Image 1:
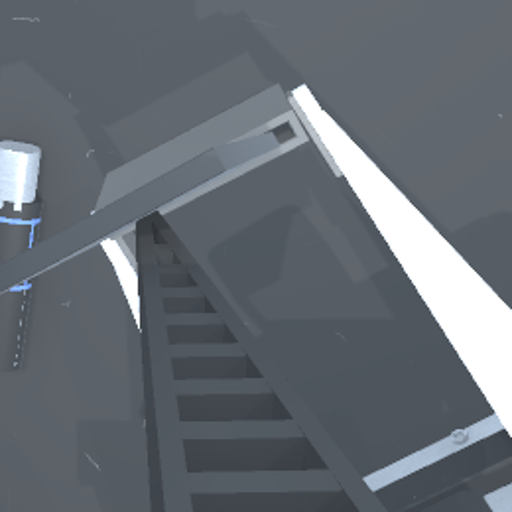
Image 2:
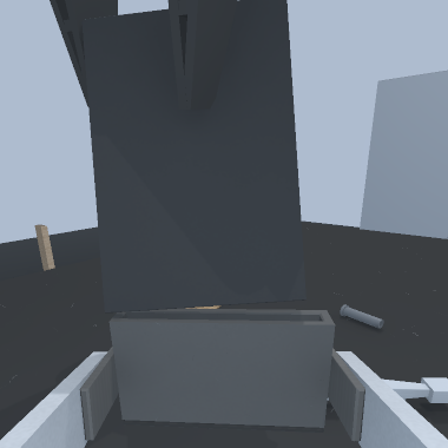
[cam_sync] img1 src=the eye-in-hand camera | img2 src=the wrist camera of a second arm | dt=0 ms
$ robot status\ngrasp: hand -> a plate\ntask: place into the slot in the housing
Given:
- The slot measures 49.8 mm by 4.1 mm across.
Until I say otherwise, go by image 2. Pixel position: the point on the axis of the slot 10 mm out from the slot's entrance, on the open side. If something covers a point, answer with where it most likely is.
(219, 278)
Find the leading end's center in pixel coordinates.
(204, 306)
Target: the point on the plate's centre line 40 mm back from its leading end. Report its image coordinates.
(192, 144)
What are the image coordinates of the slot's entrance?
(220, 315)
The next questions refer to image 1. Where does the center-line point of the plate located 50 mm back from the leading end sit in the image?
(120, 217)
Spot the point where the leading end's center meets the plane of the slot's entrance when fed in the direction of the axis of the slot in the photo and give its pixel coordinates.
(184, 184)
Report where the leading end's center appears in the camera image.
(184, 188)
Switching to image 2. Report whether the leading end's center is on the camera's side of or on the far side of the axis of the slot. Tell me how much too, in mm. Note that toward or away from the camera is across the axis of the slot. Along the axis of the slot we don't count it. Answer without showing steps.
0 mm
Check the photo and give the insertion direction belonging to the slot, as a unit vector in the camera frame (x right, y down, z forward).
[0.02, 0.94, 0.33]
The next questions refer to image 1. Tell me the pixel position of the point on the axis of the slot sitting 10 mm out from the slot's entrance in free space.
(199, 191)
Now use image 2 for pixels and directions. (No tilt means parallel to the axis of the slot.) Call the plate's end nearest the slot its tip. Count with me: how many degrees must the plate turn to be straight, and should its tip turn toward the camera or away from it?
18 degrees, away from the camera.
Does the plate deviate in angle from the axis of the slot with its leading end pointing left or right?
Right
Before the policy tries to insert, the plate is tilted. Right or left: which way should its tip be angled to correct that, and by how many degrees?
Left, 3 degrees
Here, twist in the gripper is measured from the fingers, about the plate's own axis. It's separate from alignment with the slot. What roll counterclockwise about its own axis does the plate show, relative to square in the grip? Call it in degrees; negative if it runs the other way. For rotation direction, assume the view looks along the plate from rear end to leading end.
28
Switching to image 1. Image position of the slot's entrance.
(198, 177)
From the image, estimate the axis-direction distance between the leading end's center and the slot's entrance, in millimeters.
3 mm
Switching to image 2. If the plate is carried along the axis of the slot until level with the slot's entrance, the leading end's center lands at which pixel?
(204, 315)
